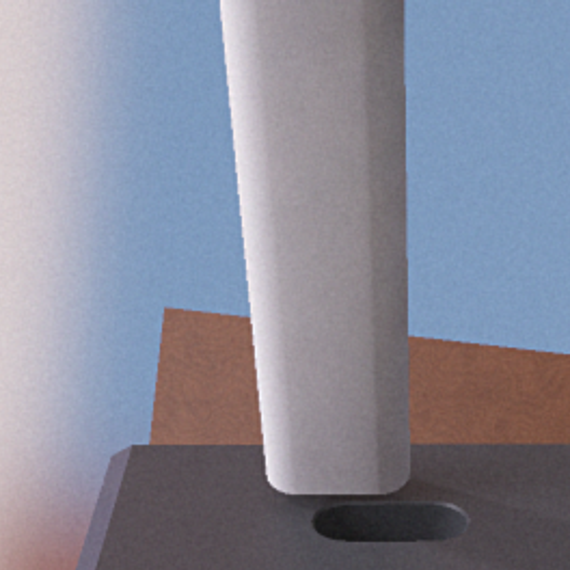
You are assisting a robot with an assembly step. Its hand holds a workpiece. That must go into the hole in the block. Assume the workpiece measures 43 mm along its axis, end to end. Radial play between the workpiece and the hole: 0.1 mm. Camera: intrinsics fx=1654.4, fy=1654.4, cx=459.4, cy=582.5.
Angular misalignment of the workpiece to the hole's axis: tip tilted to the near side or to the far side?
far side
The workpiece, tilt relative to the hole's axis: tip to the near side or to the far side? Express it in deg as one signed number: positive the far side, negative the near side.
14
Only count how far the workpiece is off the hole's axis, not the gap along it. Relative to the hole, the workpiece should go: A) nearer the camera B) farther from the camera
A
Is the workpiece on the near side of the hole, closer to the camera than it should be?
No
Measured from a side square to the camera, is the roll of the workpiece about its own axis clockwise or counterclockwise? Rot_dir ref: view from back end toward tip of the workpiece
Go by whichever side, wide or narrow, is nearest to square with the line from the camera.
clockwise
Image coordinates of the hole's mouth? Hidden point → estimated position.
(390, 520)
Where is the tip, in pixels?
(338, 471)
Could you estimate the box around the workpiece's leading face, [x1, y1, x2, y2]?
[267, 449, 409, 494]
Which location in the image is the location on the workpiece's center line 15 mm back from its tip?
(324, 220)
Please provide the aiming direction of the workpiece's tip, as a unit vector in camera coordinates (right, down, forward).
[-0.01, 0.68, 0.73]
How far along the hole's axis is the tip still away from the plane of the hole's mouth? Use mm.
1 mm
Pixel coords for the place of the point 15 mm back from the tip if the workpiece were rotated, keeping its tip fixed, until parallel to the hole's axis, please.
(329, 181)
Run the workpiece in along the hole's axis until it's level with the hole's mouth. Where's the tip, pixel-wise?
(339, 489)
